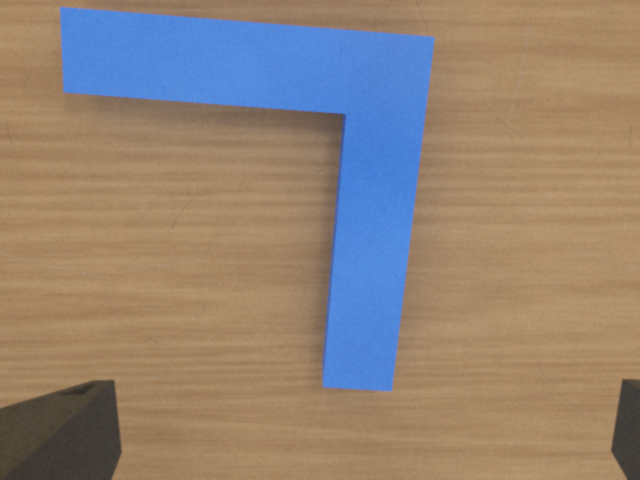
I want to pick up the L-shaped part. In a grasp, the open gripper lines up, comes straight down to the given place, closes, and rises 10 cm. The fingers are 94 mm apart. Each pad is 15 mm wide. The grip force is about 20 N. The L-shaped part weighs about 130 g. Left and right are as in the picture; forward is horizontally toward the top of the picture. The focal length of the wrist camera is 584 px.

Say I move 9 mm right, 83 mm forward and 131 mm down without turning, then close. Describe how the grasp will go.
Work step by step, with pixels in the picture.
Open fingertips: [238, 14] and [495, 15]
Their height above the table: 8 mm
Way in: a finger hits the L-shaped part at [223, 20].
Answer: A finger hits the L-shaped part on the way in.
